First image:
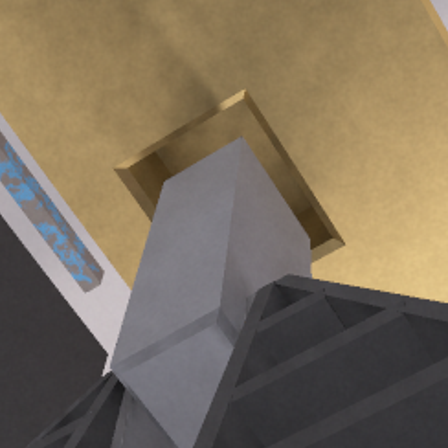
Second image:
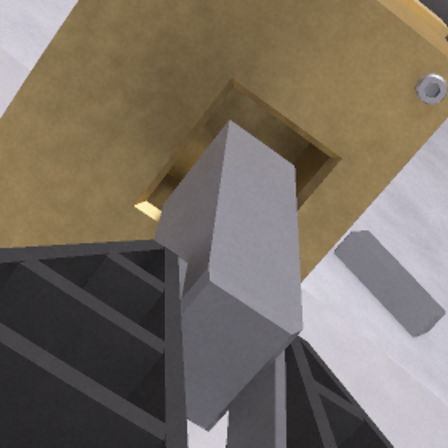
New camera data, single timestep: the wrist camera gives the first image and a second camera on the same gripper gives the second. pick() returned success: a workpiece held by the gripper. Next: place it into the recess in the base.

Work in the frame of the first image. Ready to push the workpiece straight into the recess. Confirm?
Yes. It's lined up and straight, so slide it straight in.

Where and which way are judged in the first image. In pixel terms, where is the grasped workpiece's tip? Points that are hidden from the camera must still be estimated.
[238, 208]

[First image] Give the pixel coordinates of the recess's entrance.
[230, 206]

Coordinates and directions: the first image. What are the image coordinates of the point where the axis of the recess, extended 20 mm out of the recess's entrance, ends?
[222, 266]

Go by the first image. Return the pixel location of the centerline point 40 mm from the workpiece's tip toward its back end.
[221, 351]

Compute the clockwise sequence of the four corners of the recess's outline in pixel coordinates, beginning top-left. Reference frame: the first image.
[125, 171], [242, 101], [333, 241], [220, 303]

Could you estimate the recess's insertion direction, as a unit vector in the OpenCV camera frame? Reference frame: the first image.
[0.00, -0.49, 0.87]

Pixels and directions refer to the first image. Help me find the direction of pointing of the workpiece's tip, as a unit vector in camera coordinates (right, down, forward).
[0.00, -0.49, 0.87]

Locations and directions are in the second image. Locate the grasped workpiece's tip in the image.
[228, 183]

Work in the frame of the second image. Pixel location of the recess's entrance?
[236, 181]

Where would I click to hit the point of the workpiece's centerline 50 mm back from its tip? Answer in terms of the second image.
[208, 350]

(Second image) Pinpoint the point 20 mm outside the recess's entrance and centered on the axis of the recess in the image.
[231, 234]

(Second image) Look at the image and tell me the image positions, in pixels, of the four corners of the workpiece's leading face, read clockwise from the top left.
[231, 125], [286, 164], [226, 237], [171, 200]

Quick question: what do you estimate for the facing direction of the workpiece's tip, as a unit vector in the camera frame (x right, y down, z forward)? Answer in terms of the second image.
[0.00, -0.49, 0.87]

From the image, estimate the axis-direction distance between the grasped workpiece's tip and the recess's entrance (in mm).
2.5 mm

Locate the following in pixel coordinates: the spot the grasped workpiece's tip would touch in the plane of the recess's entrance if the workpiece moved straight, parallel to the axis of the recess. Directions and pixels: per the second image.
[229, 177]

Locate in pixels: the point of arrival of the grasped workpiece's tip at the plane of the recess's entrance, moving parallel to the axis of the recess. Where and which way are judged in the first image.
[239, 201]

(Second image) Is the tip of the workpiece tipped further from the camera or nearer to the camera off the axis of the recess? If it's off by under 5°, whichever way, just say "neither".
neither
